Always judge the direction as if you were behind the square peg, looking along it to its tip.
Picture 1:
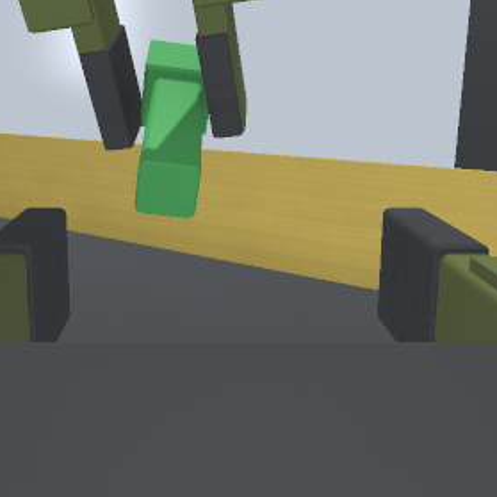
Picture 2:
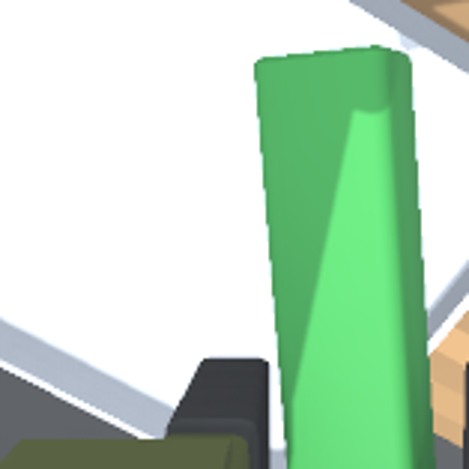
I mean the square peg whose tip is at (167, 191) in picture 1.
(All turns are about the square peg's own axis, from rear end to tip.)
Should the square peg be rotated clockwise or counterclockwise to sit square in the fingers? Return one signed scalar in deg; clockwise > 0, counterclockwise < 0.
18
